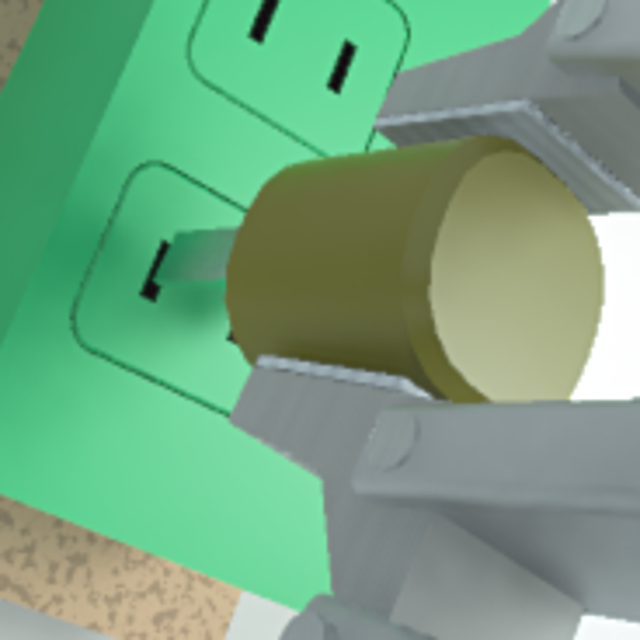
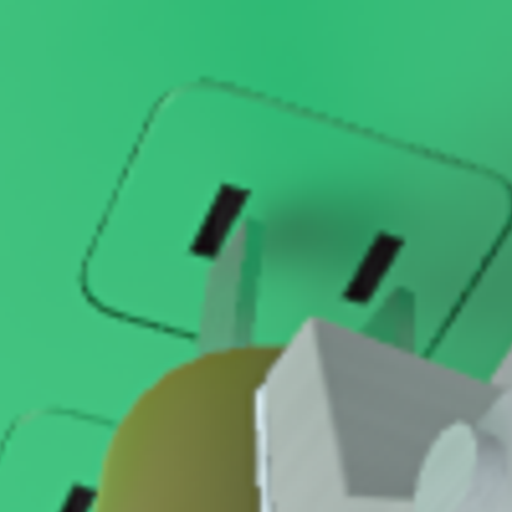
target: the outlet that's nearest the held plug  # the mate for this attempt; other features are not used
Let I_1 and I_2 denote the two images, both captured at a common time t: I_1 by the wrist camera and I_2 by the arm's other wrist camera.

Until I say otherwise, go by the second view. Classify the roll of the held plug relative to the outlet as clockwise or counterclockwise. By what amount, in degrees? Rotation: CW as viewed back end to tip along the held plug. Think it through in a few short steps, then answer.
Across its tip, its midline runs from (227, 240) to (393, 315)
Matched to the outlet, that would run from (223, 247) to (397, 309)
So it's rolled about 6° clockwise
So: Clockwise, 6 deg

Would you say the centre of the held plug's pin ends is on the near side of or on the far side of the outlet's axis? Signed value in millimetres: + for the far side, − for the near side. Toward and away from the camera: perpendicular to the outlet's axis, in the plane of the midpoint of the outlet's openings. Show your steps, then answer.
The second view: tip at (311, 278), outlet at (296, 246)
The first view: tip at (207, 287), outlet at (202, 293)
Let g be the gap along the axis, d the offset away from the second view's camera, and s the offset to the right in the second view
s ≈ 0.9 mm
In the second view it looks 2.5 mm out along the axis: 0.63 g + 0.78 d = 2.5
In the first view it looks -0.7 mm across the axis (down is positive): -0.99 d + 0.13 s = -0.7
Solving: g = 2.9 mm, d = 0.8 mm
So: 0.8

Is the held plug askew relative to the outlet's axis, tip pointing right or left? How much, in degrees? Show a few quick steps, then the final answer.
Tip at (311, 278)
10 mm back along its center line: (304, 373)
If it were straight, that would be at (319, 369)
The difference has a component of 15.8 px left
At about 14.17 px/mm, that's 15.8 / 14.17 = 1.1 mm
Its back end leans asin(1.1 / 10) = 6° that way, so its tip points right
So: Right, 6 deg
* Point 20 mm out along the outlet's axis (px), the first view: (299, 302)
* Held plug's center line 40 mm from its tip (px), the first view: (479, 284)
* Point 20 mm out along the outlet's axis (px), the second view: (311, 431)
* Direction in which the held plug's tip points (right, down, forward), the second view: [0.08, -0.70, 0.71]
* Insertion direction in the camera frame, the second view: [-0.03, -0.66, 0.75]
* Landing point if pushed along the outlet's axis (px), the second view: (309, 254)
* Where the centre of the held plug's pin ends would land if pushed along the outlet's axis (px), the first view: (195, 286)

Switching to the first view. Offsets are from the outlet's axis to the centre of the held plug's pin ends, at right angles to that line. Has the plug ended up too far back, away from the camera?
No
